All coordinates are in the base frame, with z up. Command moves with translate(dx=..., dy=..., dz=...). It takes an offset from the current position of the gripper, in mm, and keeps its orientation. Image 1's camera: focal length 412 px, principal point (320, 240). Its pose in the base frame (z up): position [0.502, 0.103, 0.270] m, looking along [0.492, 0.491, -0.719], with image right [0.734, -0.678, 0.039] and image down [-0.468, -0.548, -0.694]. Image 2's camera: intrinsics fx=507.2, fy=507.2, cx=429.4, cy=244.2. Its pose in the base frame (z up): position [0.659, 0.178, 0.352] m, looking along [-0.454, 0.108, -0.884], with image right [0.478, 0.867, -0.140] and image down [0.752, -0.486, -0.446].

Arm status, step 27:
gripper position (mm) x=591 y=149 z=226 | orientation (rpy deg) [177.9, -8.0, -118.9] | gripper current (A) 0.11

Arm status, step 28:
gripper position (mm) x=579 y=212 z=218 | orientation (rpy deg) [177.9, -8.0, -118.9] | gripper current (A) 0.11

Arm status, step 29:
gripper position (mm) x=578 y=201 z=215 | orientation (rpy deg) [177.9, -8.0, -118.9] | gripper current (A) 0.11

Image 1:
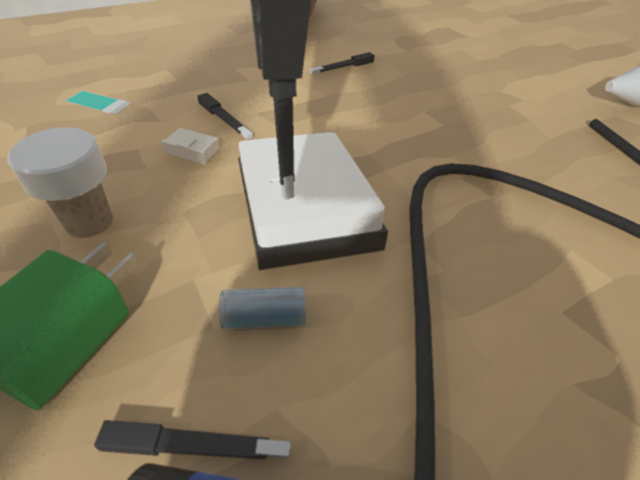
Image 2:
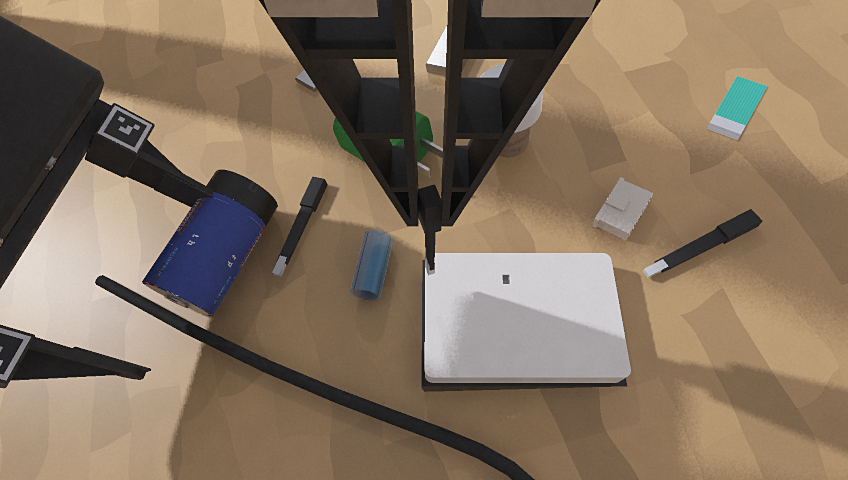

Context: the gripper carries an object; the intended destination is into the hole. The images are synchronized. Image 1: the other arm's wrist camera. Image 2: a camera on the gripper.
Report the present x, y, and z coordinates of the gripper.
x=578 y=201 z=215
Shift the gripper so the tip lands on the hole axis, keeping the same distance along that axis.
translate(dx=14, dy=28, dz=-4)
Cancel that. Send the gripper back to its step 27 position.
translate(dx=13, dy=-52, dz=11)
